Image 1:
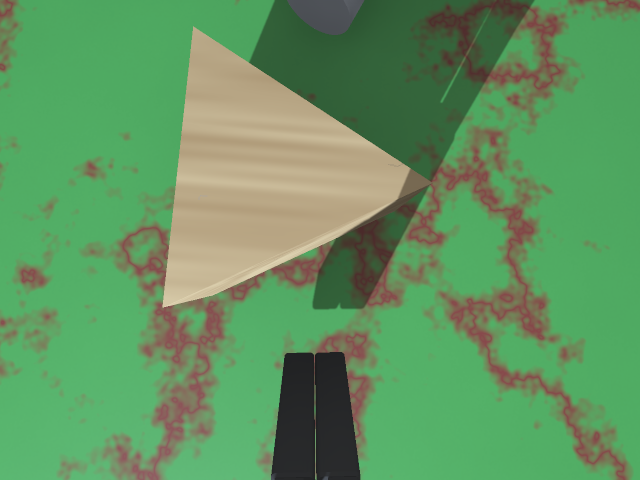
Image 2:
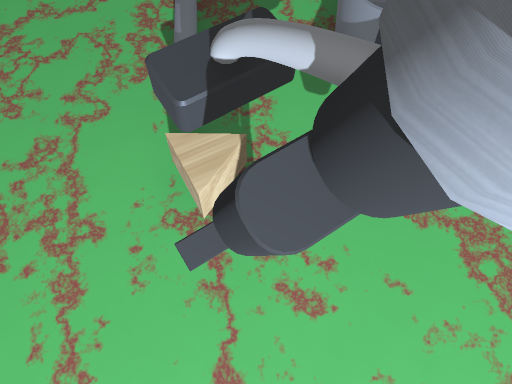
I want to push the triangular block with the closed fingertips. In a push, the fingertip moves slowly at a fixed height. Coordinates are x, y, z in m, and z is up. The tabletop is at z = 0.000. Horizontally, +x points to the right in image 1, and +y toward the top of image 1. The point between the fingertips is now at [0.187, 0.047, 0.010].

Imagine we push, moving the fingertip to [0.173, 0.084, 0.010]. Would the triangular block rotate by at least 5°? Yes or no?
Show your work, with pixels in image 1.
The push goes from [314, 363] to [265, 224].
In image 1, it goes mostly up.
The center of mass is at [273, 189]. Projected to the push's height, it's at [276, 196].
The push's line passes left of the center of mass.
Pushing up, left of the center of mass, turns it clockwise.
Answer: Yes
